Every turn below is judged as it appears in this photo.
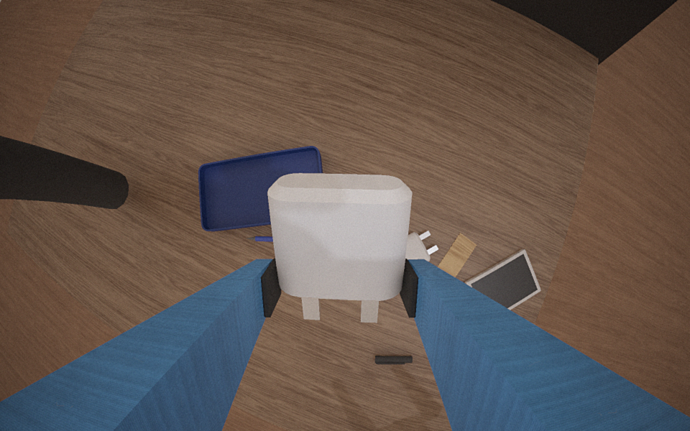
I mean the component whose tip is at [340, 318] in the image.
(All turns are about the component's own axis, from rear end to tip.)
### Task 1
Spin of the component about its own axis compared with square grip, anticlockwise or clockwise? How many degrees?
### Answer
4° clockwise
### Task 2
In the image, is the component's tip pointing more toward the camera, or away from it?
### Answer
Away
